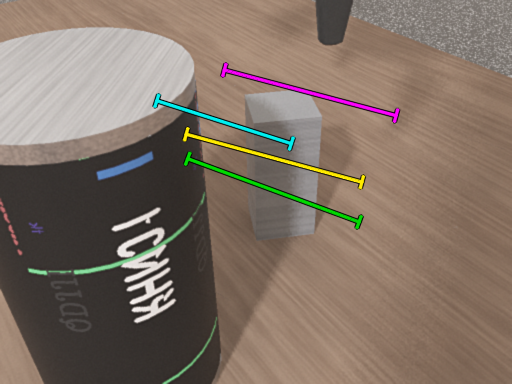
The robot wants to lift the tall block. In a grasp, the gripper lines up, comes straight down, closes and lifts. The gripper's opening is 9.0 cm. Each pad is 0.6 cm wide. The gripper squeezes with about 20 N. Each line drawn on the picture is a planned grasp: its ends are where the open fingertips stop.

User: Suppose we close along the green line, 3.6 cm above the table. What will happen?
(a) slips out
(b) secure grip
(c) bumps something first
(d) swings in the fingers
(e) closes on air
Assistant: a
